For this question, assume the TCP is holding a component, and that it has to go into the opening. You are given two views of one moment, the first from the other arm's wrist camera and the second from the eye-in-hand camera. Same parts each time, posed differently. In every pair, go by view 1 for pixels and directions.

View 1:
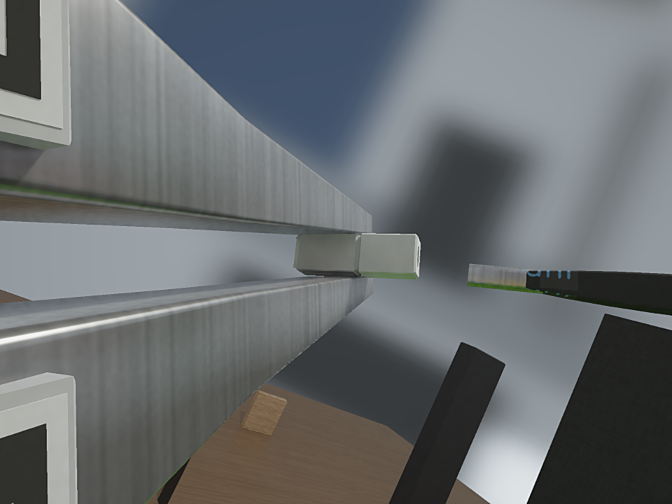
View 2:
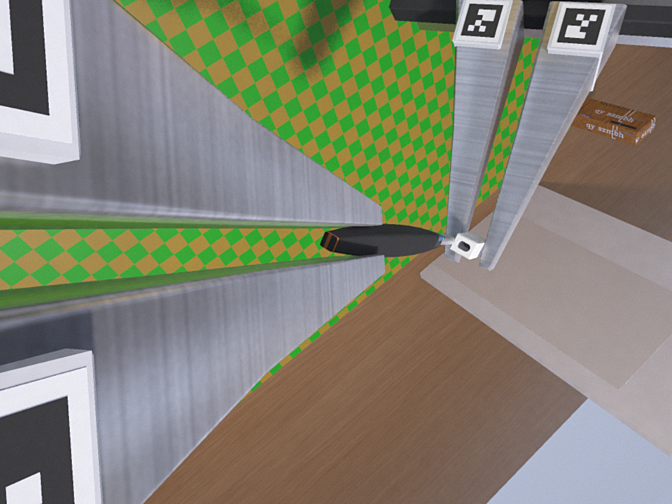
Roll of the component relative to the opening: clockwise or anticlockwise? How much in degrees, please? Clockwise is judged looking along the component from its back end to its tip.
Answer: 2° anticlockwise
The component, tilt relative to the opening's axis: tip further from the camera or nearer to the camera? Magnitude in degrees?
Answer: 0°
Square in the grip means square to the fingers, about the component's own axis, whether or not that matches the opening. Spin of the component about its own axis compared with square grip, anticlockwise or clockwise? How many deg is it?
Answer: 29° clockwise
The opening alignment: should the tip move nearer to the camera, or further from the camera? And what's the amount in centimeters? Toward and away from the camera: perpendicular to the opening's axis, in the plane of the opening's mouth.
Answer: 0.18 cm further
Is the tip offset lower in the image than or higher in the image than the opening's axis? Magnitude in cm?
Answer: 0.31 cm lower
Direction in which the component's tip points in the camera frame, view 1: [-0.96, -0.09, 0.27]

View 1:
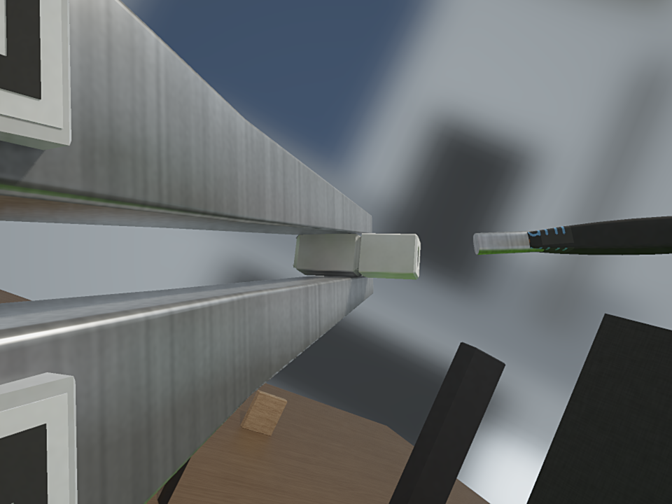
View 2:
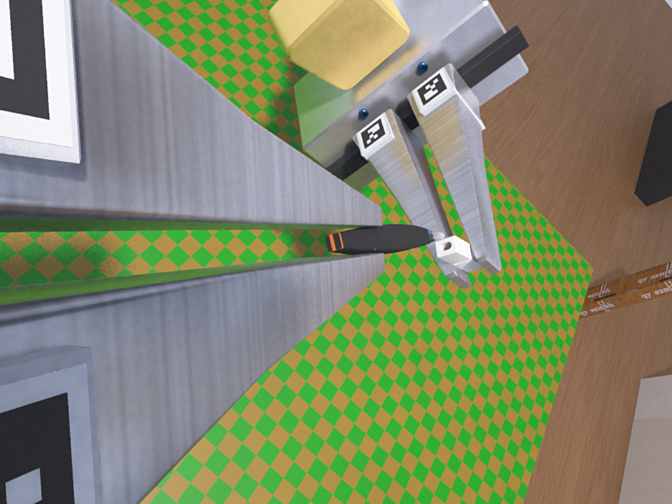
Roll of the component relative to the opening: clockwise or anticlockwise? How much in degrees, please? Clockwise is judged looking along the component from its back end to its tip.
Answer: 1° clockwise
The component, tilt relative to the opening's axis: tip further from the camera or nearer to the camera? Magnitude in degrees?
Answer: 22° nearer
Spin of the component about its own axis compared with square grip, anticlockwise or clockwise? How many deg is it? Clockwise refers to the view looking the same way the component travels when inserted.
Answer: 11° anticlockwise
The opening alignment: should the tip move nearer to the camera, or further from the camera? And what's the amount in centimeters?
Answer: 0.13 cm nearer
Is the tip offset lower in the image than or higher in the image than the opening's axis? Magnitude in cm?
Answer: 0.29 cm higher
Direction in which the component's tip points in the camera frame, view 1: [-0.99, 0.05, -0.10]
